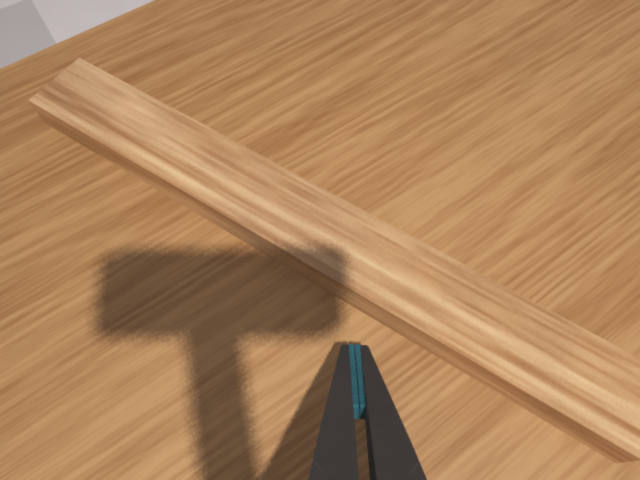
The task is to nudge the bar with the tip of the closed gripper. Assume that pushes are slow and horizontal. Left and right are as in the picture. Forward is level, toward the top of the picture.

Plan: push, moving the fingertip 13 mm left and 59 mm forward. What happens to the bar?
It slides, and turns counterclockwise by about 10° (seen from above).

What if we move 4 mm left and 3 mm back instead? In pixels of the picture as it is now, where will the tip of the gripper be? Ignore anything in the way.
(343, 358)
